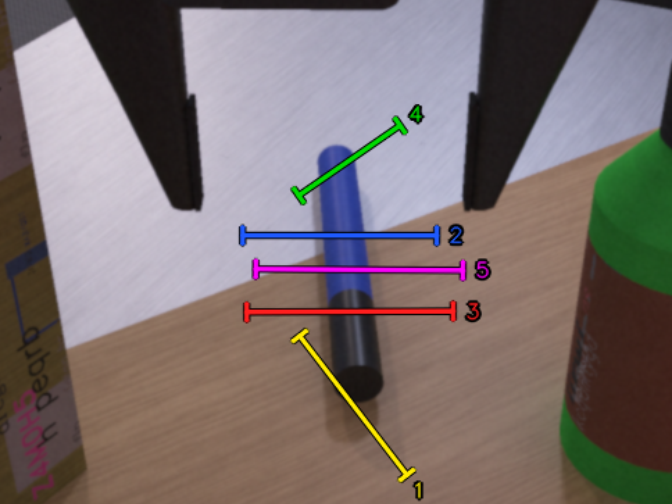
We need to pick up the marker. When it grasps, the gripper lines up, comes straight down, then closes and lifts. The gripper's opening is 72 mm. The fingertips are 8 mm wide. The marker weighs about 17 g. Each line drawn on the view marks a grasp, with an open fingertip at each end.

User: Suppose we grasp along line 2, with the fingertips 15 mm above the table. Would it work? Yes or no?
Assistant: No
